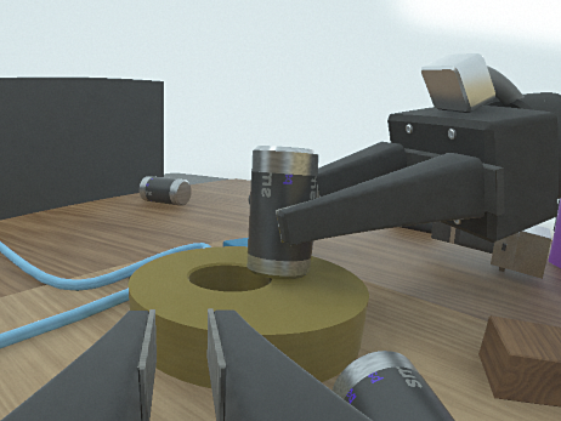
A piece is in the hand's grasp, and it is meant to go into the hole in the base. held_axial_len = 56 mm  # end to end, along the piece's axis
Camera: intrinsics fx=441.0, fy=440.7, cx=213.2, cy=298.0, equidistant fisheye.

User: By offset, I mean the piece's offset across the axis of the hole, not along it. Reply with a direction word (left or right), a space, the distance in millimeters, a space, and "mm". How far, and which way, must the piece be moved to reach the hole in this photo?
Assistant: left 22.0 mm

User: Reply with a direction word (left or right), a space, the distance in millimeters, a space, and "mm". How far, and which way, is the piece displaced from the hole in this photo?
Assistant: right 22.0 mm

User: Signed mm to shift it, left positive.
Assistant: 22.0 mm

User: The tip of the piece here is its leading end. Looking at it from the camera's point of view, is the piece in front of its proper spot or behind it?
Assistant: behind

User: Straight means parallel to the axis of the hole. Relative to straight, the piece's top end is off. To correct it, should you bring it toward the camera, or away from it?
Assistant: toward
